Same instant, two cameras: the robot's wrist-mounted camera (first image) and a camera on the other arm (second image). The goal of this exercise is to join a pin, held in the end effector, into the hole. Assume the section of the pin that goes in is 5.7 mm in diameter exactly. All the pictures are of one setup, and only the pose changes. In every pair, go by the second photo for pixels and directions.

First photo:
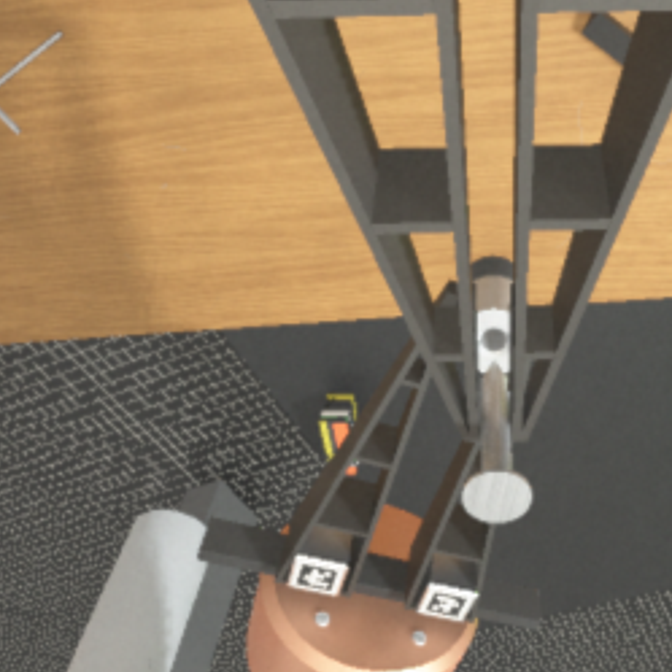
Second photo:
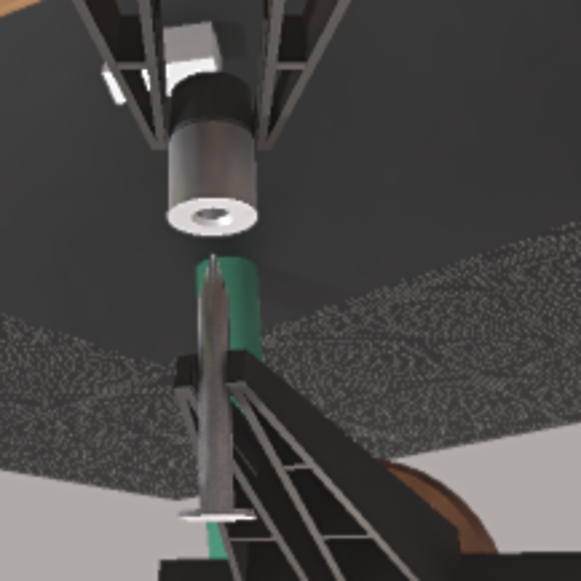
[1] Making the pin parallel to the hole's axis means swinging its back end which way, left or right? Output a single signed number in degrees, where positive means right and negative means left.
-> 0.0
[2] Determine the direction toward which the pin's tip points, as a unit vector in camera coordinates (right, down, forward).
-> [-0.01, -0.89, 0.46]
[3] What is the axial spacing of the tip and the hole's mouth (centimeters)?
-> 0.80 cm

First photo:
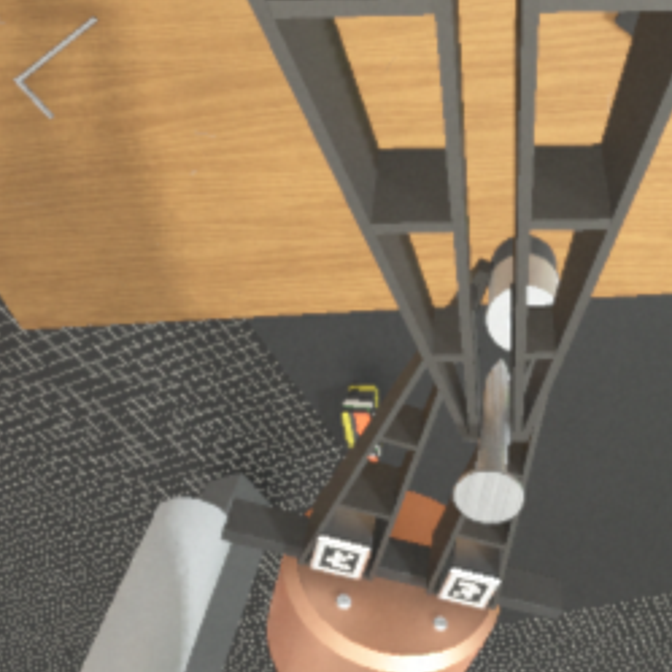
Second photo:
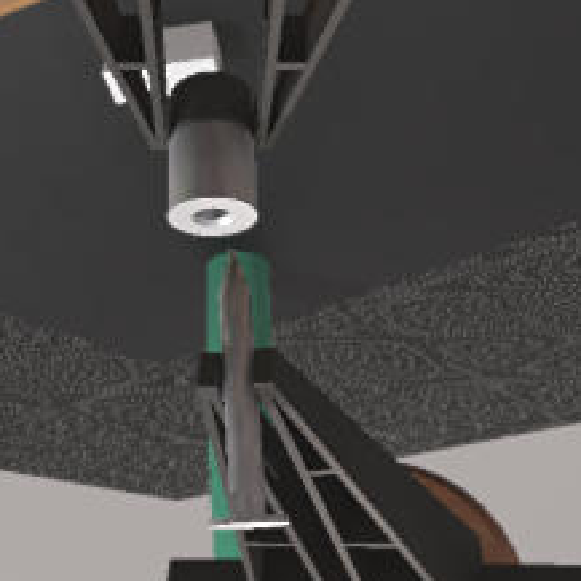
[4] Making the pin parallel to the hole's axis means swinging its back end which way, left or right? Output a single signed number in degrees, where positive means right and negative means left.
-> -1.9
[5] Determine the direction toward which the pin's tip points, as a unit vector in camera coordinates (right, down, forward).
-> [-0.04, -0.88, 0.47]
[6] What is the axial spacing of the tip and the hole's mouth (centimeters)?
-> 0.95 cm

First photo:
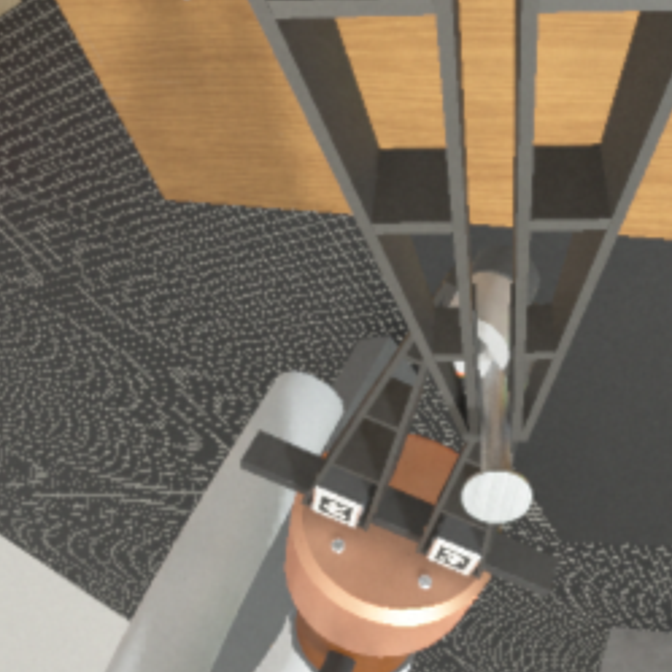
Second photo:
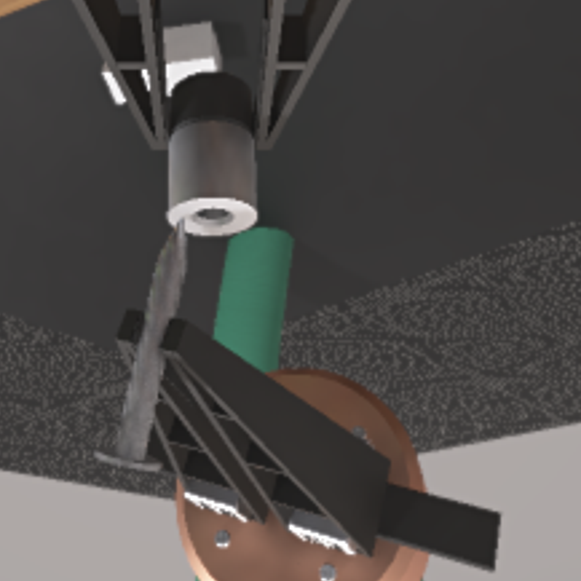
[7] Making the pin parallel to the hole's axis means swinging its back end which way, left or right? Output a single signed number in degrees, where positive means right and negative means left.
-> 12.4
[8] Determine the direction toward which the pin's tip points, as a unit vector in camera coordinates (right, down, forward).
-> [0.21, -0.95, 0.21]
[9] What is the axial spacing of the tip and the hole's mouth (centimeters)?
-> 0.03 cm

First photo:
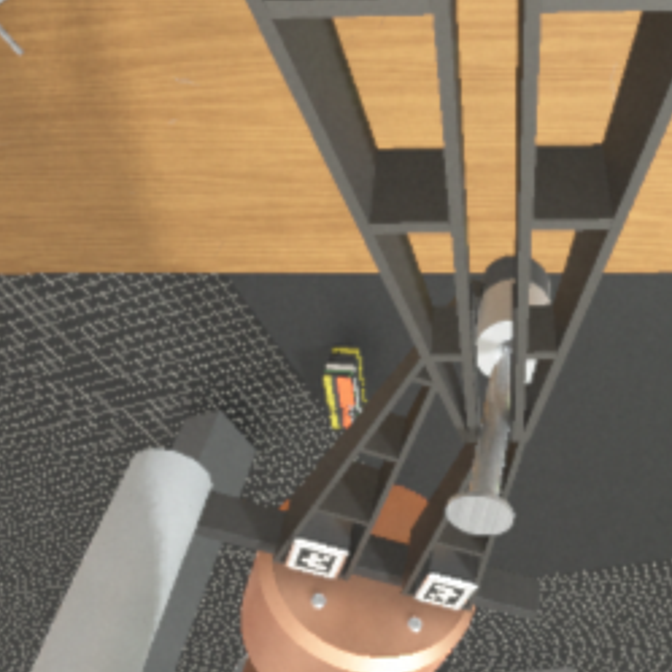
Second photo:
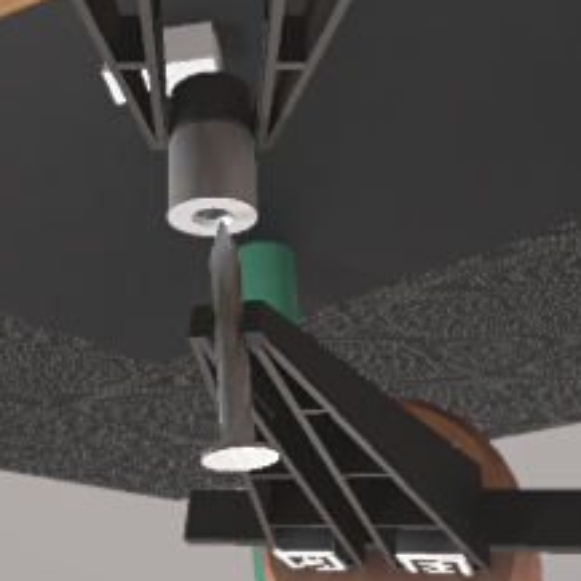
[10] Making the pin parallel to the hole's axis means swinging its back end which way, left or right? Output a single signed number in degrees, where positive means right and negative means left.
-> -2.6
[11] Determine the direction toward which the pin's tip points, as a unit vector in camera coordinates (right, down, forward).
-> [-0.05, -0.81, 0.58]
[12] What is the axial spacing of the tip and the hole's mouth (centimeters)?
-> 0.02 cm
